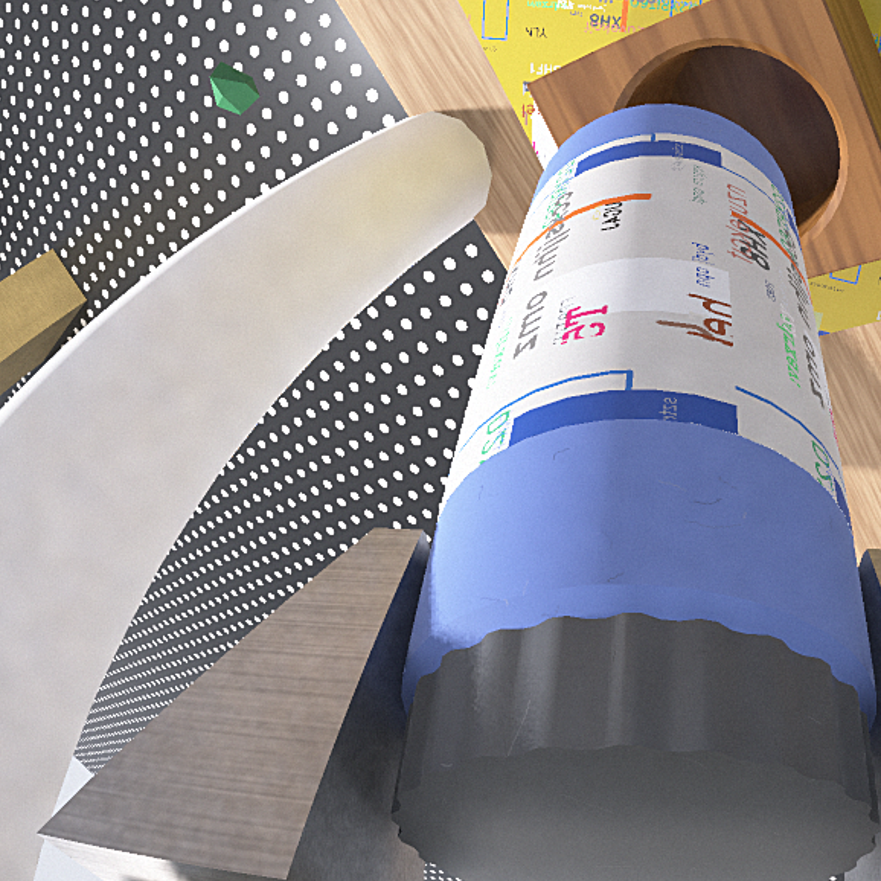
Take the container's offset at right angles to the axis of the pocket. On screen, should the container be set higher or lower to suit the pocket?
higher

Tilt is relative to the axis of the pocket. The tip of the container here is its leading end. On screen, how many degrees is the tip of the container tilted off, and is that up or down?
10°, up

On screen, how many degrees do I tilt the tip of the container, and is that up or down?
10°, down

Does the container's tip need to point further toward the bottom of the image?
Yes

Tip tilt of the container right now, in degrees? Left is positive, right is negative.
+15°

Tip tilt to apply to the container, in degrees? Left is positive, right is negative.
-15°

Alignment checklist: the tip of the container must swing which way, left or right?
right

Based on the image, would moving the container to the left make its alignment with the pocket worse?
Yes
